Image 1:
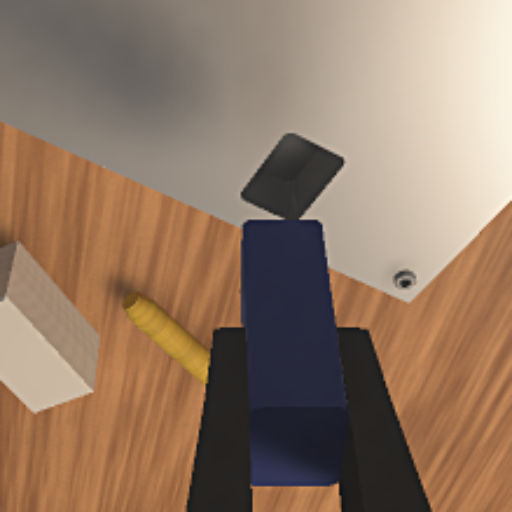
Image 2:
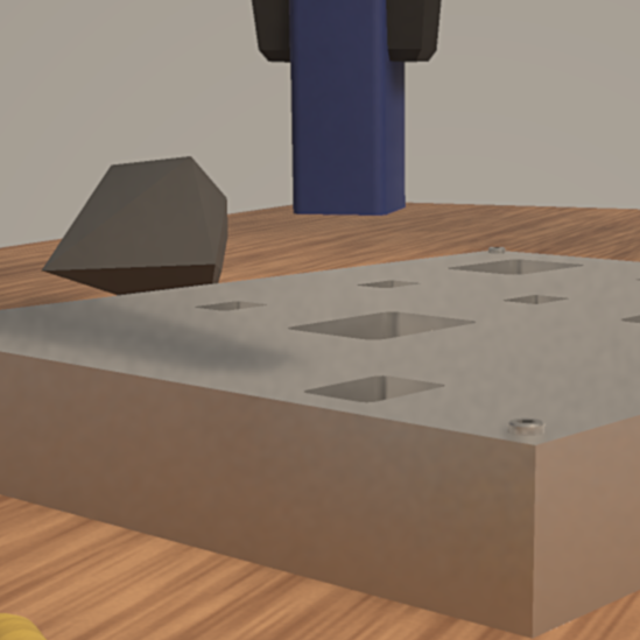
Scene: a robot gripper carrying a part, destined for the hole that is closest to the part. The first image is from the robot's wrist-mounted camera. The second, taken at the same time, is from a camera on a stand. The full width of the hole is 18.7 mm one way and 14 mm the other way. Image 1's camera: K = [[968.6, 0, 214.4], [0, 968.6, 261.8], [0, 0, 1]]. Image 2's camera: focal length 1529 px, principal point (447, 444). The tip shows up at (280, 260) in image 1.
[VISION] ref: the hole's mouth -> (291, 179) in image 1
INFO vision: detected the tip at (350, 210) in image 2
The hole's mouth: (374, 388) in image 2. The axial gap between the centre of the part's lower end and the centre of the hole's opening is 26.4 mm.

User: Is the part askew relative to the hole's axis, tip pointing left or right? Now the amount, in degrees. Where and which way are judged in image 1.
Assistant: 0 degrees
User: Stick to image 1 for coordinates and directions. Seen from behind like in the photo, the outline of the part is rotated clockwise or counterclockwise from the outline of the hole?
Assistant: counterclockwise
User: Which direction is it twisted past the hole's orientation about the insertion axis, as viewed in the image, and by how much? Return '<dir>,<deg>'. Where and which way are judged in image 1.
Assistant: counterclockwise,30
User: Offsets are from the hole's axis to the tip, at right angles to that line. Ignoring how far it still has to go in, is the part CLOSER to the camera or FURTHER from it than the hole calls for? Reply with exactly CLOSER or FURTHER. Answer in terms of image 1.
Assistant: CLOSER
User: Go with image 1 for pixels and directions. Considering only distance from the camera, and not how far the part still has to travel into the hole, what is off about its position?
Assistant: It is too close to the camera
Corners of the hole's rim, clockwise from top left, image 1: (287, 129), (348, 159), (295, 224), (237, 197)
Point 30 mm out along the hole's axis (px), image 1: (303, 282)
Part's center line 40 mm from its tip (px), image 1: (295, 444)
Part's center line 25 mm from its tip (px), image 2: (349, 36)
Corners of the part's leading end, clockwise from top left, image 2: (290, 214), (320, 205), (407, 206), (384, 215)
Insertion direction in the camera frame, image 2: [0.00, 0.98, 0.22]
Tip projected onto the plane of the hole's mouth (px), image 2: (352, 385)
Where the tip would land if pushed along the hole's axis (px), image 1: (272, 170)
